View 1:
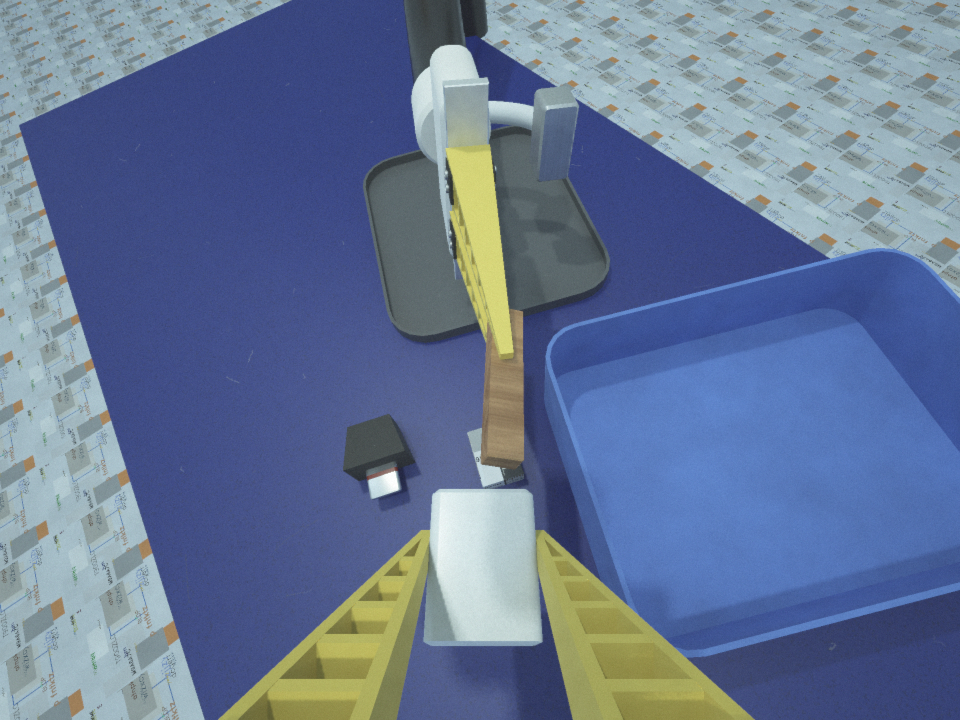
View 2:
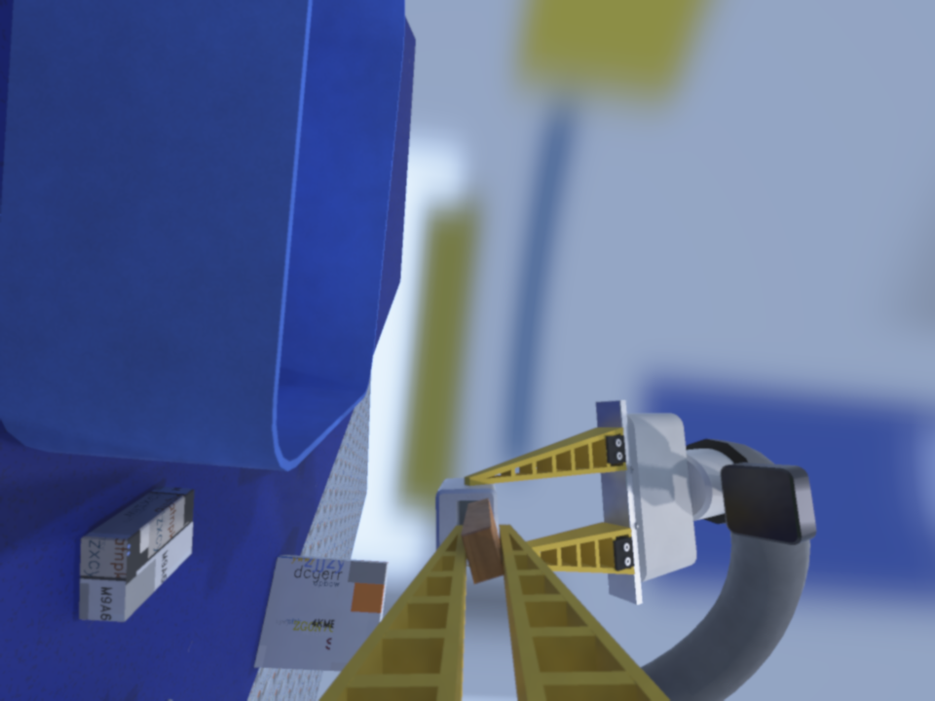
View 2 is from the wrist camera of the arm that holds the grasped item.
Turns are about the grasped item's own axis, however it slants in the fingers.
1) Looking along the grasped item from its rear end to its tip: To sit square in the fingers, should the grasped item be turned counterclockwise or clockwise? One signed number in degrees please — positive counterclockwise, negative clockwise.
-15
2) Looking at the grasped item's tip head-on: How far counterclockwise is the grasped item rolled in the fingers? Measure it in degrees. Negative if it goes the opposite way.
-15
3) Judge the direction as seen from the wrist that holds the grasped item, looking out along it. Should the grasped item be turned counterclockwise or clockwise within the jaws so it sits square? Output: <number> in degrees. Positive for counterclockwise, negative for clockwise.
-15
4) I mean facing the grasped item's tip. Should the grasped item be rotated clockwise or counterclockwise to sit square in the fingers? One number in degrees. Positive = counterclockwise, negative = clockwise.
+15
